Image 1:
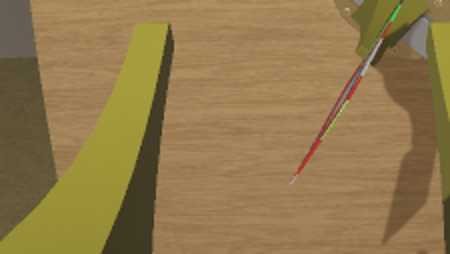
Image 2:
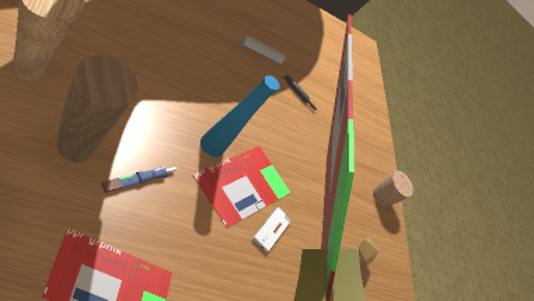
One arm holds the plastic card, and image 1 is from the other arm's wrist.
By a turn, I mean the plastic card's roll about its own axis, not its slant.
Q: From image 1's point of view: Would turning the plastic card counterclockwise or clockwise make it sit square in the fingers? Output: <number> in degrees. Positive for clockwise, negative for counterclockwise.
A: 7.5
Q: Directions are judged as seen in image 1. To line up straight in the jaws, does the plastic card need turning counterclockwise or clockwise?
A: Clockwise
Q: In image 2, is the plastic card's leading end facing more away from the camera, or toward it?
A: Away
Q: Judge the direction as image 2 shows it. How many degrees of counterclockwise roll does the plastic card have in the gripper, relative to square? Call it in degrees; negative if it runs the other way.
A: -7.5
